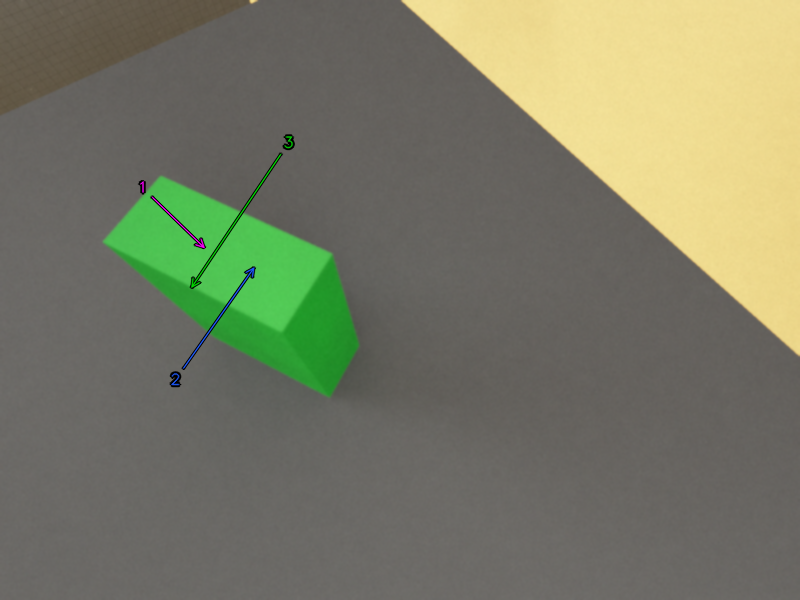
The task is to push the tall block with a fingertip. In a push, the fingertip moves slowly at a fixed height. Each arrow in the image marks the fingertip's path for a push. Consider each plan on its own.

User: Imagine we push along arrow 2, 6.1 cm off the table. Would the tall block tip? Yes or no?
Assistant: Yes

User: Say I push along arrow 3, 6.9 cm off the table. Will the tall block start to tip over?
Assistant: Yes
